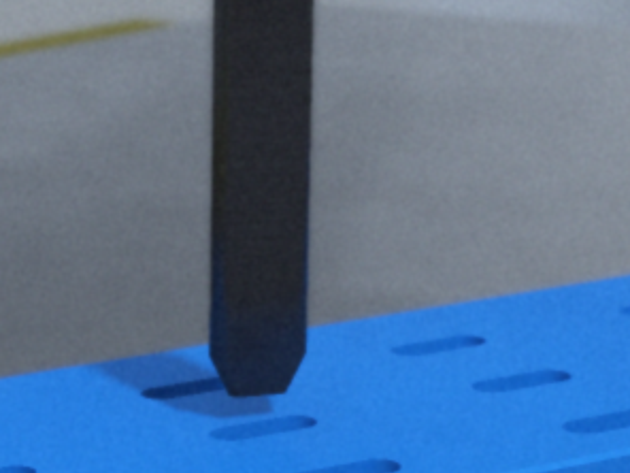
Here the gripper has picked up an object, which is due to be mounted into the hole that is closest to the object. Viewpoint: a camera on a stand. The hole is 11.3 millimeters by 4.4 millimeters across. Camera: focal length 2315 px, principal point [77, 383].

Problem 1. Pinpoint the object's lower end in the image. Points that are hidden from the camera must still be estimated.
[257, 393]

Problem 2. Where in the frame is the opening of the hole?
[263, 427]

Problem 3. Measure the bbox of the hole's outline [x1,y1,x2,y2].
[210, 415, 316, 440]

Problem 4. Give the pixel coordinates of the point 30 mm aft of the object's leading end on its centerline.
[262, 88]

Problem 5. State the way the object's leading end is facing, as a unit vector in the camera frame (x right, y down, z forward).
[0.01, 0.96, 0.27]

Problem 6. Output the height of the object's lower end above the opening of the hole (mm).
3 mm

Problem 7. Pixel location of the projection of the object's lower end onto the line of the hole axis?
[263, 401]

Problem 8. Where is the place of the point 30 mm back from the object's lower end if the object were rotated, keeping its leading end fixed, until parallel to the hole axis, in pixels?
[250, 90]

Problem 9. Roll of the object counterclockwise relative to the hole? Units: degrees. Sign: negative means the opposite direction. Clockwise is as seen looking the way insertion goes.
-10

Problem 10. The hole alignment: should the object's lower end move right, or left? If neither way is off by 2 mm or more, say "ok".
ok

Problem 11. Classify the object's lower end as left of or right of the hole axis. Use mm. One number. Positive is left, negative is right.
1

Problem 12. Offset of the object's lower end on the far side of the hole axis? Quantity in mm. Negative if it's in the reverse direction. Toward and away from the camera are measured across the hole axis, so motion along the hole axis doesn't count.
3

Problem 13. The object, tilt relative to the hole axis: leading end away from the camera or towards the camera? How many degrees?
Towards, 1°

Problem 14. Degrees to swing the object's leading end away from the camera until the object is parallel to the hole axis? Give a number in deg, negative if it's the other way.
1
